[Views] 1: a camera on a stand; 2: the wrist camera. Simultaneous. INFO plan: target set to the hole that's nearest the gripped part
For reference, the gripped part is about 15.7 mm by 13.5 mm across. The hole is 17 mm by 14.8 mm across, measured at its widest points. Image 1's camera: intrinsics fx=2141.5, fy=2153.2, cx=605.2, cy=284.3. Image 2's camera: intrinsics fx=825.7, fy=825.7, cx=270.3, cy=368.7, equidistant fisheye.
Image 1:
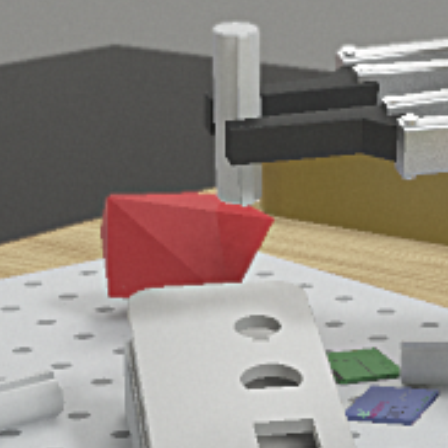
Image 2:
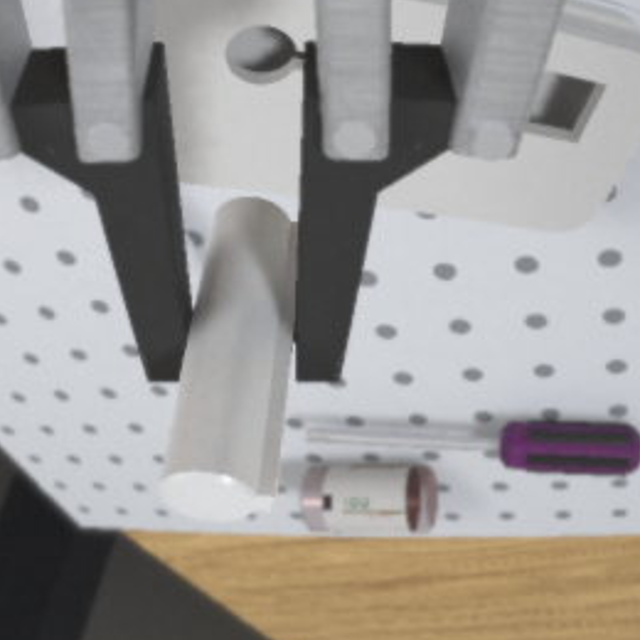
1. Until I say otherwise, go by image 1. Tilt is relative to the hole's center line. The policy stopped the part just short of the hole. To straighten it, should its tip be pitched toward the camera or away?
Its tip should be pitched away from the camera.

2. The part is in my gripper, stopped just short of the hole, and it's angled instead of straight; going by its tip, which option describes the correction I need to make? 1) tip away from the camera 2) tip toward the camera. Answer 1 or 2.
1

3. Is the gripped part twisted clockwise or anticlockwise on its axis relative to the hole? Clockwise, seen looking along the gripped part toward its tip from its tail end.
anticlockwise

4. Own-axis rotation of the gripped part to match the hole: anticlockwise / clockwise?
clockwise
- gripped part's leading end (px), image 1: (239, 197)
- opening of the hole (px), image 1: (257, 326)
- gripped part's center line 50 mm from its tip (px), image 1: (235, 35)
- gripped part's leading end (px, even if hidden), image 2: (252, 223)
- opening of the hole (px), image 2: (261, 55)
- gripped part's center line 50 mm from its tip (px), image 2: (210, 485)
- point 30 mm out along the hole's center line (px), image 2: (260, 146)
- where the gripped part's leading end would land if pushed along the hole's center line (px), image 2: (256, 75)
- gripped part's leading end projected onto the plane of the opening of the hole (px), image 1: (240, 326)

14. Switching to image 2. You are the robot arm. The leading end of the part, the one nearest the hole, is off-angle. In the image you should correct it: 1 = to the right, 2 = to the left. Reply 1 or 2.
2

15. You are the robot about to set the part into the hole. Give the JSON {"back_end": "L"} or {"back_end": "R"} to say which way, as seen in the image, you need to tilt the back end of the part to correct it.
{"back_end": "R"}
